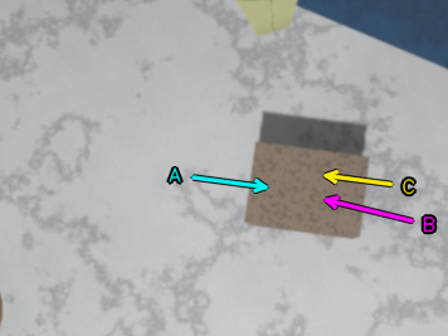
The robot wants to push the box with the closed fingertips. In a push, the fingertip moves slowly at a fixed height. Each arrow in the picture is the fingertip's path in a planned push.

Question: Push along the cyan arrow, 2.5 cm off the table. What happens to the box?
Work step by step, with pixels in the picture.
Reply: The push goes from [193, 177] to [265, 187].
In the picture, it goes mostly right.
The center of mass is at [306, 193].
The push's line passes through the center of mass.
Pushing right, through the center of mass, slides it with almost no turn.
Answer: It slides along with almost no turn.
